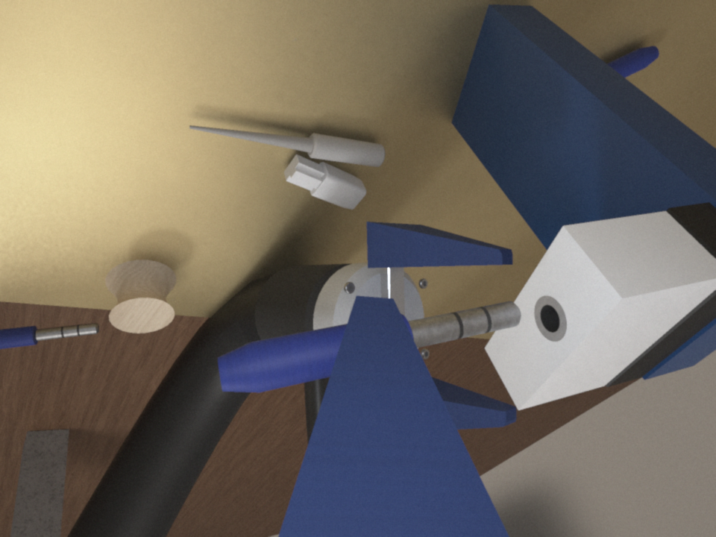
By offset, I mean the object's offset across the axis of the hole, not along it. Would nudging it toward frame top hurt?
Yes
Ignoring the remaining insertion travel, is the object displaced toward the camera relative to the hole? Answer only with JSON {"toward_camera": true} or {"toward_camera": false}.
{"toward_camera": false}
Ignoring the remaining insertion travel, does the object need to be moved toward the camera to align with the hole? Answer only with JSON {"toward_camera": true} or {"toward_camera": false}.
{"toward_camera": true}
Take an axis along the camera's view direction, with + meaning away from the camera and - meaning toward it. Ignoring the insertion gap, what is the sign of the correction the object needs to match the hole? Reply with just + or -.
-
